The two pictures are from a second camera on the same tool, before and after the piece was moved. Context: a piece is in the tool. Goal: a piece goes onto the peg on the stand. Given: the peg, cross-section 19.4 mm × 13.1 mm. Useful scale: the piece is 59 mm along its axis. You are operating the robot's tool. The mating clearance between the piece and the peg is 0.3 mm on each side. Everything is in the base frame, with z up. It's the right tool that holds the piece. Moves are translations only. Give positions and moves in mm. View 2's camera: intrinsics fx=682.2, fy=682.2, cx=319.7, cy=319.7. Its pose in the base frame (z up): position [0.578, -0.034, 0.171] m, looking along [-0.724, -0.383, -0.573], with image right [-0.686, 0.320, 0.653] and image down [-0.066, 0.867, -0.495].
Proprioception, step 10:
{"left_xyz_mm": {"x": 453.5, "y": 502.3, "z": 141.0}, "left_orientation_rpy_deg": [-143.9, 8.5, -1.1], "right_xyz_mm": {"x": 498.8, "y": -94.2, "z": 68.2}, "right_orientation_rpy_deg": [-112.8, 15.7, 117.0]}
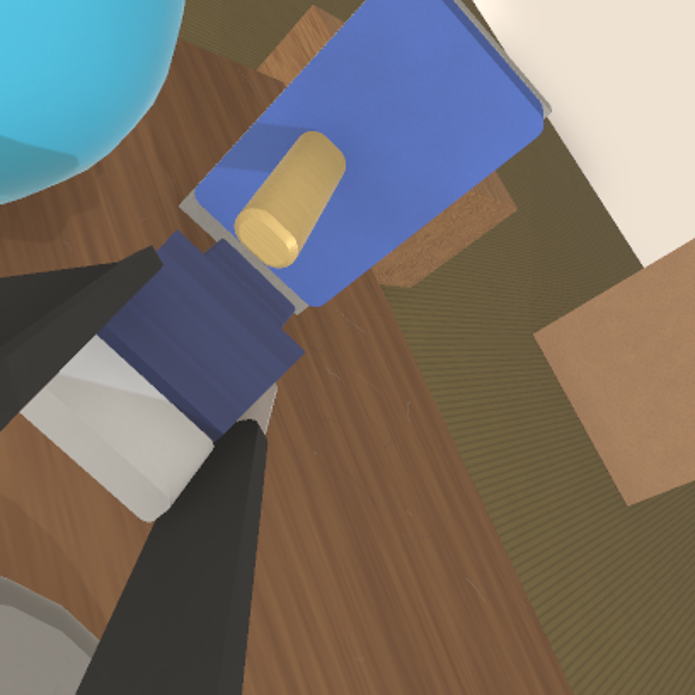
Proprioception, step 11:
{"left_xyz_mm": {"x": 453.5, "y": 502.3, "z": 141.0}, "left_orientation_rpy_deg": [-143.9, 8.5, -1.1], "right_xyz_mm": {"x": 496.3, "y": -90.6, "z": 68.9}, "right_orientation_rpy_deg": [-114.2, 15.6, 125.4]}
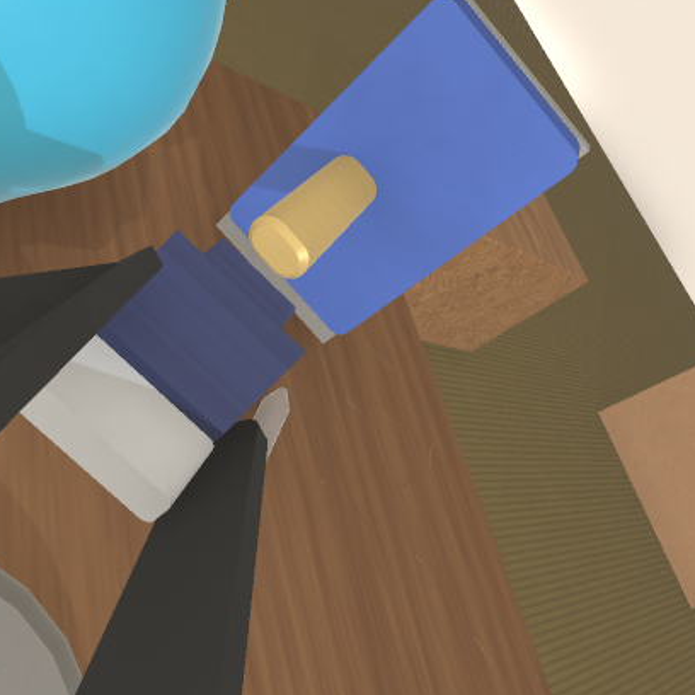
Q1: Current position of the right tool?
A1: {"x": 496.3, "y": -90.6, "z": 68.9}
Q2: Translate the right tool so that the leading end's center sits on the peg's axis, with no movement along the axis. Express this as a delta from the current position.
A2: {"x": 1.2, "y": -1.6, "z": -0.6}
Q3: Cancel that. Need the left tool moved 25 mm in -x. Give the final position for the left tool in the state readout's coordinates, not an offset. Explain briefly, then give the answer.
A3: Now at {"x": 453.5, "y": 502.3, "z": 141.0}
Move by {"x": -25.0, "y": 0.0, "z": 0.0}
x: 453.5 - 25.0 = 428.5
y: 502.3 + 0.0 = 502.3
z: 141.0 + 0.0 = 141.0
Answer: {"x": 428.5, "y": 502.3, "z": 141.0}
